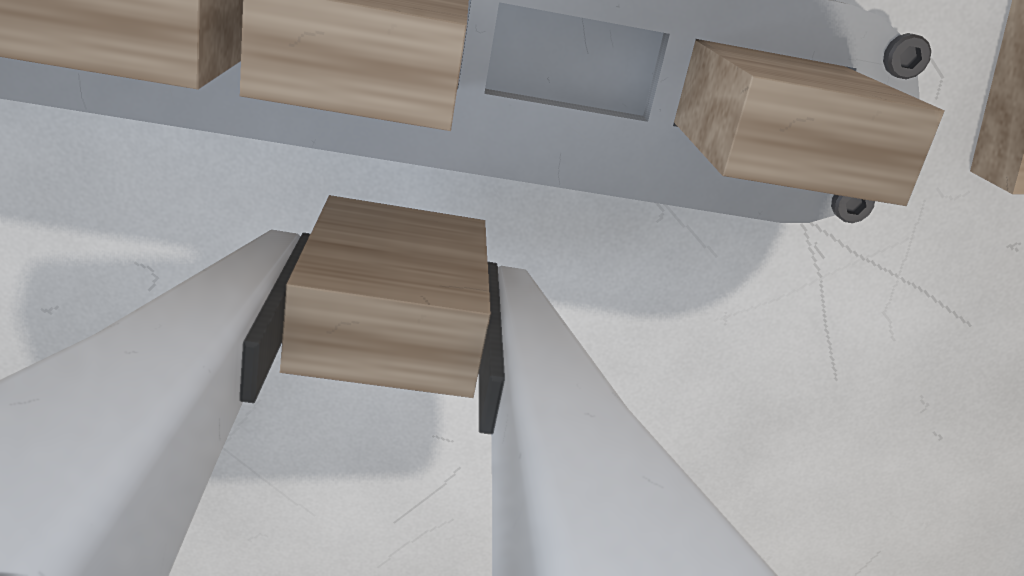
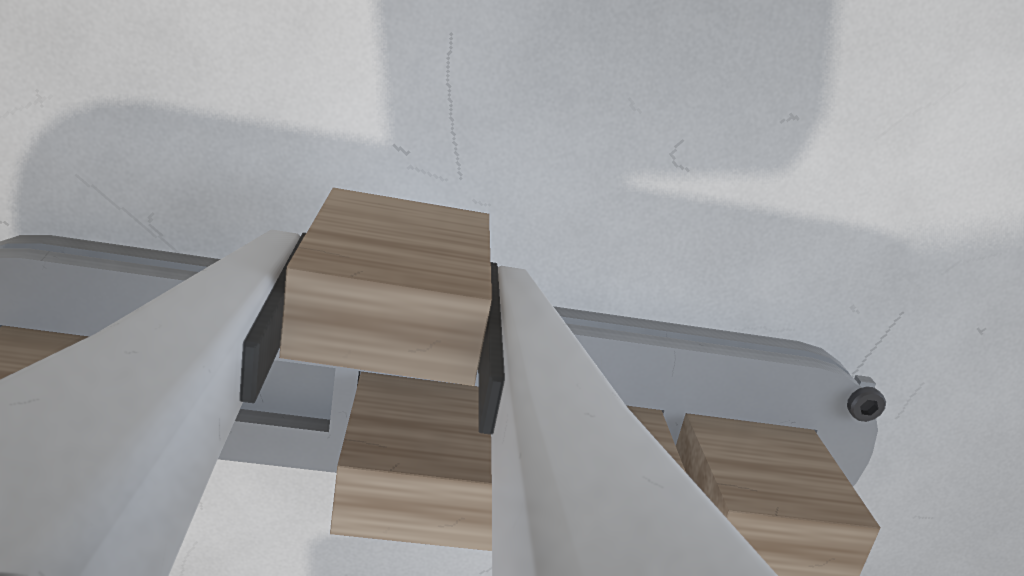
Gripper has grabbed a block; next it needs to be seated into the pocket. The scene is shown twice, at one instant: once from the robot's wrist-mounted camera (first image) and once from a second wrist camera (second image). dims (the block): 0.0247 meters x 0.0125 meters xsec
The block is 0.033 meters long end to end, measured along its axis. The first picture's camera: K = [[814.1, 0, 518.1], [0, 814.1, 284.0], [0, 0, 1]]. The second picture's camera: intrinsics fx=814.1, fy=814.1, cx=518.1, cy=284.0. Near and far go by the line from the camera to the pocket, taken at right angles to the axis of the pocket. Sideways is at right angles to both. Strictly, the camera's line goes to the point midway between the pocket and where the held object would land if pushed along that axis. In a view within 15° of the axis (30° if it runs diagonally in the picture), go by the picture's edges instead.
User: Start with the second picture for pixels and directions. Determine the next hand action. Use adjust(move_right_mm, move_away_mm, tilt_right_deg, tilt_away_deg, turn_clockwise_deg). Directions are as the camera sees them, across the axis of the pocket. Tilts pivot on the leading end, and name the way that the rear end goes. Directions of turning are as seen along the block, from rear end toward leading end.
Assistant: adjust(-14.0, 36.5, 1, 0, -1)
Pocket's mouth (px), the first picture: (576, 64)
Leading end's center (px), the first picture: (403, 243)
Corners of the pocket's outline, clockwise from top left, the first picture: (499, 2), (669, 33), (648, 121), (484, 93)
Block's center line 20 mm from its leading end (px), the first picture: (392, 298)
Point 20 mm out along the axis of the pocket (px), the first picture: (593, 92)
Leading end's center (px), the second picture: (406, 237)
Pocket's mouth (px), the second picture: (258, 391)
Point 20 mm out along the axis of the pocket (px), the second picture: (226, 460)
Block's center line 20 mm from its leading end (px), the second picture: (394, 286)
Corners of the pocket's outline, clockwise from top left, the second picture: (183, 348), (335, 368), (328, 432), (181, 414)
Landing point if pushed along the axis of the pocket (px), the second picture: (406, 236)
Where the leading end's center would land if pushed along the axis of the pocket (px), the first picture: (403, 242)
